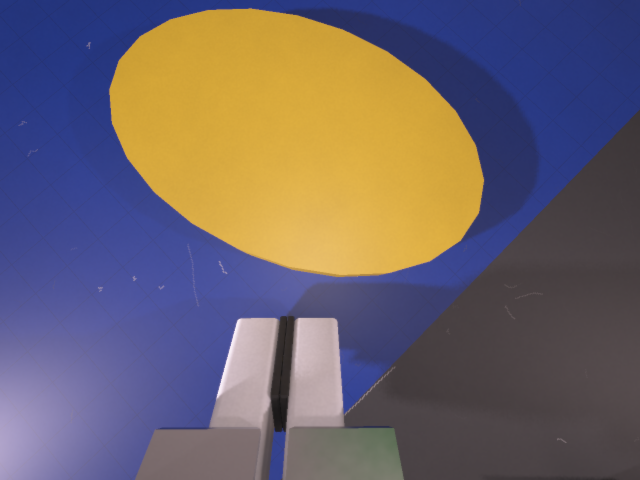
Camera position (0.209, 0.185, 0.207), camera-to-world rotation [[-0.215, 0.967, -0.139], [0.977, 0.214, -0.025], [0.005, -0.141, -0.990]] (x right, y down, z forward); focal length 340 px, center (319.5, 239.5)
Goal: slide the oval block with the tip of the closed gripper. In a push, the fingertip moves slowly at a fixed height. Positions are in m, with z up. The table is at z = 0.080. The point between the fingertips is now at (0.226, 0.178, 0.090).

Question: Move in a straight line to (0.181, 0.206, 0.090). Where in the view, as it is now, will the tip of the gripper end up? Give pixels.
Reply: (394, 223)

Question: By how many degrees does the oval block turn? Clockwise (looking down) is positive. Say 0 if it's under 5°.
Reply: -23
